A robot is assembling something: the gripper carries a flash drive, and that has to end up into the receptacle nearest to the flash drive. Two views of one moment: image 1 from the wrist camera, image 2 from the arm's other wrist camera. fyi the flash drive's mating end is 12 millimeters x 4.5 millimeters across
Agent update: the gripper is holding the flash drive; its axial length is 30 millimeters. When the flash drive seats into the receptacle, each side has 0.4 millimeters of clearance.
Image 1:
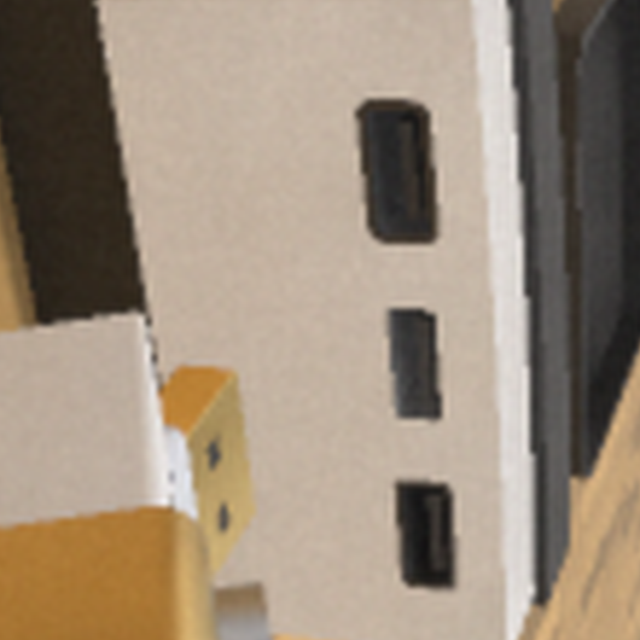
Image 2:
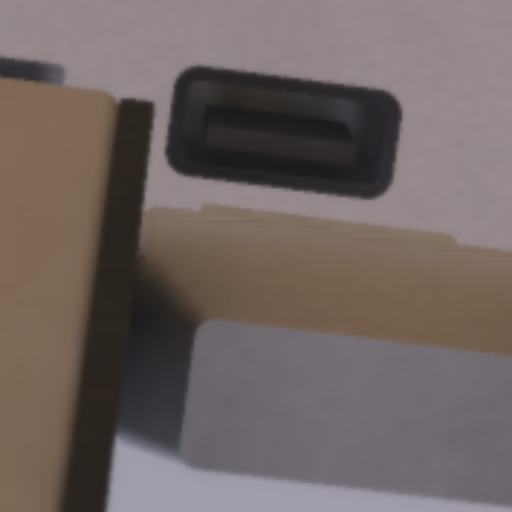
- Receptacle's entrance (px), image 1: x=398, y=173
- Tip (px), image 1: x=218, y=439
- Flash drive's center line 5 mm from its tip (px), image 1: x=192, y=477
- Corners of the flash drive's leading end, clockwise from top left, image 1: x=177, y=362, x=238, y=367, x=257, y=513, x=199, y=506
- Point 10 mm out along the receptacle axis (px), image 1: x=368, y=218
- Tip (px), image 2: x=322, y=265
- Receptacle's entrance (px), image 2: x=283, y=132
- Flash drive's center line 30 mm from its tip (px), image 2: x=369, y=411
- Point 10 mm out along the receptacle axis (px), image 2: x=290, y=154
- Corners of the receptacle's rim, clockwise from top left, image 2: x=189, y=79, x=388, y=105, x=377, y=186, x=178, y=160
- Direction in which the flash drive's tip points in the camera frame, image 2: [-0.07, -0.10, 0.99]
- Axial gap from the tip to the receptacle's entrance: 47.1 mm
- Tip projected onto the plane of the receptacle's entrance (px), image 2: x=283, y=134
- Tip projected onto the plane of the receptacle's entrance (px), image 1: x=399, y=173
